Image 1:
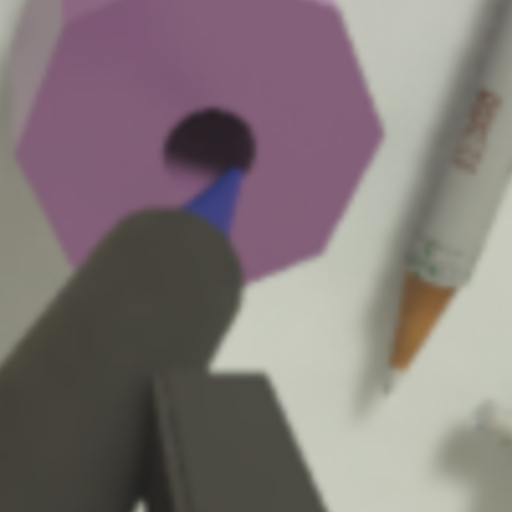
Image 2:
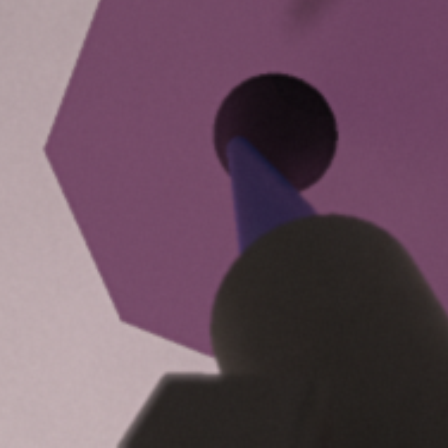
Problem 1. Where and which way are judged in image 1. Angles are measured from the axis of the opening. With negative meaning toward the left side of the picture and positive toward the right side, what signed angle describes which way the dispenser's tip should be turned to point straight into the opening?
-16°

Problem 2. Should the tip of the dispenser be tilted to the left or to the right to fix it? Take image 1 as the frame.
The tip should be tilted to the left.

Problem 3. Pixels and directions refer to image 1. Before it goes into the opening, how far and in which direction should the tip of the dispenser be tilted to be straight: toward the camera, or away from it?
13° toward the camera

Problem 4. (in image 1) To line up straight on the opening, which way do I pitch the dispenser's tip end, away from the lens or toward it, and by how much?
Toward the lens, 13°

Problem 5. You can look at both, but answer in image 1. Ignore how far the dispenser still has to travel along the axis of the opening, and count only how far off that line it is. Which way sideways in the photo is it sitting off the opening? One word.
right

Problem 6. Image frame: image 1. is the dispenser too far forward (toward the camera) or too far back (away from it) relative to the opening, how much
too far back, 1 mm

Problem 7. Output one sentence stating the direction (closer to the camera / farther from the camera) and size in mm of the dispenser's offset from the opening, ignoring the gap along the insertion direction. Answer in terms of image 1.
The dispenser is 1 mm farther from the camera.

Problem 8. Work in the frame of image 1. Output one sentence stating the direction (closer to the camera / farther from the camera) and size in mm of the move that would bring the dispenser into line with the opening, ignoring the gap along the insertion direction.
Move it 1 mm closer to the camera.
